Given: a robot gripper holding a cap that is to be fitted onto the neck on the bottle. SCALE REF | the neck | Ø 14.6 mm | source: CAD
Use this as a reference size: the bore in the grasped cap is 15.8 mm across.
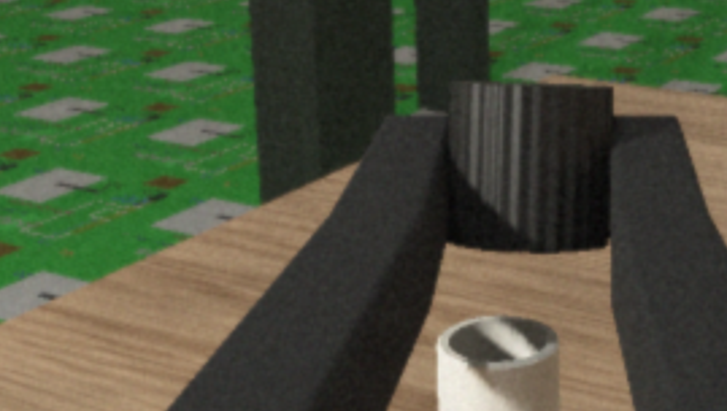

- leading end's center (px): (527, 242)
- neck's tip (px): (498, 339)
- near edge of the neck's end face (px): (498, 366)
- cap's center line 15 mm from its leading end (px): (531, 117)
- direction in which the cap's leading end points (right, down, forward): [-0.03, 1.00, 0.00]

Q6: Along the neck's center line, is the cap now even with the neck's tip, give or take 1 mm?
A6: no
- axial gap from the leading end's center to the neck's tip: 10.5 mm
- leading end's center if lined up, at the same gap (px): (497, 256)
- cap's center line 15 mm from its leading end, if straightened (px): (525, 122)
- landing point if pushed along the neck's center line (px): (528, 323)

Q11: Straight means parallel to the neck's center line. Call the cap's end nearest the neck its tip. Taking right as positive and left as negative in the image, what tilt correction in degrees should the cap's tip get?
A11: 2.7°

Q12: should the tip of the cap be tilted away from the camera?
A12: yes

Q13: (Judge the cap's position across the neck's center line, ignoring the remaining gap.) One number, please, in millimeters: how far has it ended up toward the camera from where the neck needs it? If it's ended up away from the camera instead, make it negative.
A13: -4.4 mm
